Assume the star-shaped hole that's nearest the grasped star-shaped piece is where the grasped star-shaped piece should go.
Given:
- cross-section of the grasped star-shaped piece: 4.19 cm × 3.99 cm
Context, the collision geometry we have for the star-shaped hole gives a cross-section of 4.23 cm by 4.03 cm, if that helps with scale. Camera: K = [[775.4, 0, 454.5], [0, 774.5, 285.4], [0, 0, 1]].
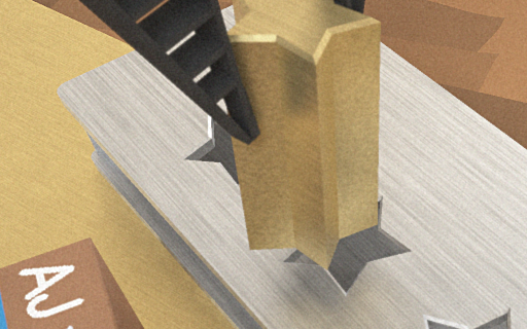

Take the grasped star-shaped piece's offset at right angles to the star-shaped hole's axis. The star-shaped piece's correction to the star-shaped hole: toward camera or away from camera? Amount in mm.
Away from camera, 2.5 mm.
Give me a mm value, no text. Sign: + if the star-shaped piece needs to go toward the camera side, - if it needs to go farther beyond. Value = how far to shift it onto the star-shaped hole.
-2.5
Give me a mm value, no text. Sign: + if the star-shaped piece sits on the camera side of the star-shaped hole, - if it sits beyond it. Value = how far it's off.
2.5
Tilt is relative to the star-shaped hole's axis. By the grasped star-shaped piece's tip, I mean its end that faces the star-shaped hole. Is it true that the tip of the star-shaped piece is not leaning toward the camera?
No
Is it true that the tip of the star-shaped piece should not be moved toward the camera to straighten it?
Yes
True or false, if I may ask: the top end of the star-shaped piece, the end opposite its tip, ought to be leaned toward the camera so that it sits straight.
True
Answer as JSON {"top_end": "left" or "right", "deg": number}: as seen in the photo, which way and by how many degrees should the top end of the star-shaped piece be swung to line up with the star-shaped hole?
{"top_end": "left", "deg": 6}
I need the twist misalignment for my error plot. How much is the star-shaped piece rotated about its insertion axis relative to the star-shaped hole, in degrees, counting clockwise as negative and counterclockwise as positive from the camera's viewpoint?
15°
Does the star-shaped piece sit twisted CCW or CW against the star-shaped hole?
It sits twisted 15° CCW.
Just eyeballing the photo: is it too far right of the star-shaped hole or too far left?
It's too far left.
